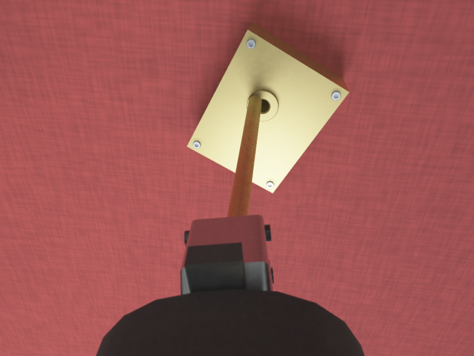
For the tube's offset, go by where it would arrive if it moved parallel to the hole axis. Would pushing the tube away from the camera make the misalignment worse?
No

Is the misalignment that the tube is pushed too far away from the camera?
No

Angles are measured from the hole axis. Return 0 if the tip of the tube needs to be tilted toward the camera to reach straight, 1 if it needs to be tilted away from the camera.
1

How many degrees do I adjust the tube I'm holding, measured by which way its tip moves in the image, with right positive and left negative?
3°

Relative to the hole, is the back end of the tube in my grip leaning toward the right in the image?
Yes

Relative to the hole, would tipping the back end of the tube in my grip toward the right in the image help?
No

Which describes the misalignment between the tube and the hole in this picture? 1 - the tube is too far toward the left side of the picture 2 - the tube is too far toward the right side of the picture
1

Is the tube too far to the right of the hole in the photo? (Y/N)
N

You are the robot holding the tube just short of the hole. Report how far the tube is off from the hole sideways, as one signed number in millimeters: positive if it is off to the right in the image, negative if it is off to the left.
-5.0 mm
